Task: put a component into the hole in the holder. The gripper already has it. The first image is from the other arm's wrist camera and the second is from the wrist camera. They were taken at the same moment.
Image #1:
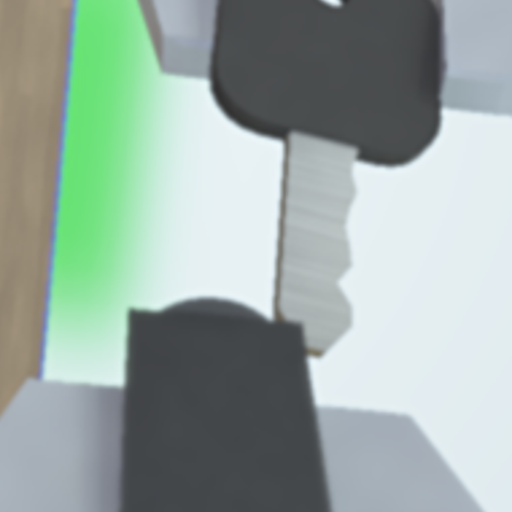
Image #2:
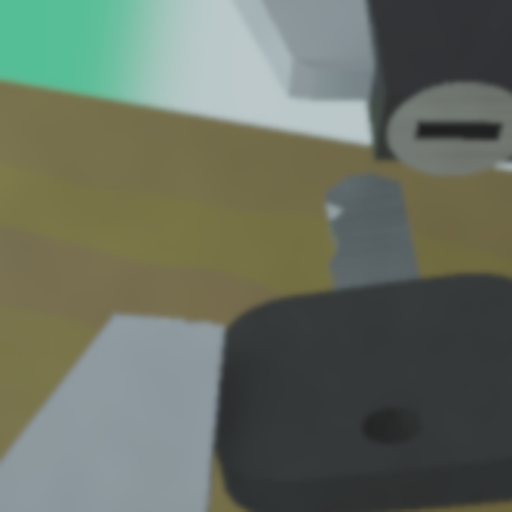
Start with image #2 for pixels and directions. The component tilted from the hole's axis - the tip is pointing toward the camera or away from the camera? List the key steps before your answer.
If it were straight, the component would be seen about 52° from end-on
It's seen about 24° from end-on
Its back end leans 52 - 24 = 28° toward the camera, so its tip points away from the camera
Answer: Away
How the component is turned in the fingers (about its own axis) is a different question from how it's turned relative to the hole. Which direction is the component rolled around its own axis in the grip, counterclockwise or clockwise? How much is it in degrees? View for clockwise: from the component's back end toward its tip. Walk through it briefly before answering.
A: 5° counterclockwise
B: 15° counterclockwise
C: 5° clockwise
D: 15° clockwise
Across its tip, its midline runs from [349, 186] to [372, 182]
Square in the fingers, that would run from [349, 183] to [372, 185]
So it's rolled about 15° counterclockwise
Answer: B
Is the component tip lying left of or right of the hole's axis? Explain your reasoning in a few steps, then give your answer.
Tip at [361, 184], hole at [458, 130]
Gap along the axis ≈ 4.7 mm
Pushed straight in, it lands at [355, 144]
Its miss has a component of 103.6 px left
Scale that way ≈ 10.79 px/mm
Offset = 103.6 / 10.79 = 9.6 mm
Answer: Left
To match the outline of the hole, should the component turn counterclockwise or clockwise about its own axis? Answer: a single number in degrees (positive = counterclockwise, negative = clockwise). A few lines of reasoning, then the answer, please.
Across its tip, its midline runs from [349, 186] to [372, 182]
Matched to the hole, that would run from [349, 183] to [372, 185]
So it's rolled about 14° counterclockwise
Answer: -14
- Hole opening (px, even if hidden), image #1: [210, 357]
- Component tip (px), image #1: [311, 352]
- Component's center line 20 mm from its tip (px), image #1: [320, 162]
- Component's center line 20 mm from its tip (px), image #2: [375, 288]
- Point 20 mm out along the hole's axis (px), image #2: [497, 314]
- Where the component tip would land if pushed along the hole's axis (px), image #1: [317, 389]
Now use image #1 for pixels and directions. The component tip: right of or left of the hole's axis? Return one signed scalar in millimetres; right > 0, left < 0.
+8.7
